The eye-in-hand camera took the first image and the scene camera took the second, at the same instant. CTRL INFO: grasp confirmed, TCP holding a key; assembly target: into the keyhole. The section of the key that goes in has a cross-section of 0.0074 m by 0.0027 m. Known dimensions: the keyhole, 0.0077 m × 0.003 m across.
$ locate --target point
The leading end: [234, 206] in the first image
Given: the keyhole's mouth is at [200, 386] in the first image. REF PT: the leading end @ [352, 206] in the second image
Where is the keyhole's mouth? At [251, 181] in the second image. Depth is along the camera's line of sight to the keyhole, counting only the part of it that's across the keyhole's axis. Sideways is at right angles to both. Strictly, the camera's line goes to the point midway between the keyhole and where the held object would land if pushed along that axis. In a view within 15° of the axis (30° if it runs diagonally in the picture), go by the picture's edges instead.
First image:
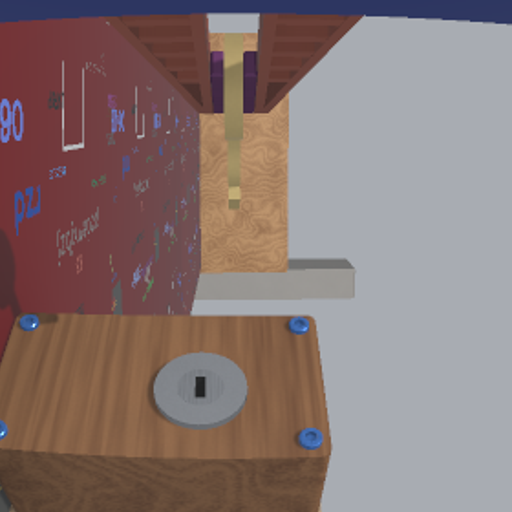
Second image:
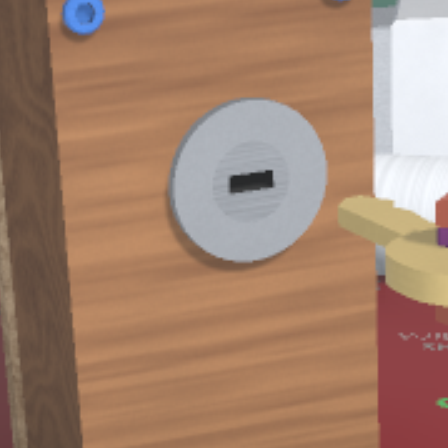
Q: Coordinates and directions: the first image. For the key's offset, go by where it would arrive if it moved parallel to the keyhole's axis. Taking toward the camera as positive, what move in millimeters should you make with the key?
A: 7 mm
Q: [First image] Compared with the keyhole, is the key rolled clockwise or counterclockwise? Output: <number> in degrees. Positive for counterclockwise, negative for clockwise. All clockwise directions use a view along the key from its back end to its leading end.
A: 0
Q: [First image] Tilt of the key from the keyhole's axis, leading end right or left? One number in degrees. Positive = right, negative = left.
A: 0
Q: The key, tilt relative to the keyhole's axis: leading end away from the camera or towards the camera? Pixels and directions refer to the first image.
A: away
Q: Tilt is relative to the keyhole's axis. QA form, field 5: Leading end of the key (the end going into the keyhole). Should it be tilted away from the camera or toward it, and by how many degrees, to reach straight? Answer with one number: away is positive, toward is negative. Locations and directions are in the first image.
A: -4°
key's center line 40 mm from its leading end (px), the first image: [233, 49]
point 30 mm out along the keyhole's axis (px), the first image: [195, 312]
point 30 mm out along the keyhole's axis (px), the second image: [325, 223]
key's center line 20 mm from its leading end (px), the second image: [430, 240]
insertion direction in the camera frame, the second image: [-0.26, -0.34, 0.90]
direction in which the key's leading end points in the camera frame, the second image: [-0.32, -0.33, 0.89]
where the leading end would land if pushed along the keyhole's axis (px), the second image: [204, 128]
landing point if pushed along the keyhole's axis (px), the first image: [234, 366]
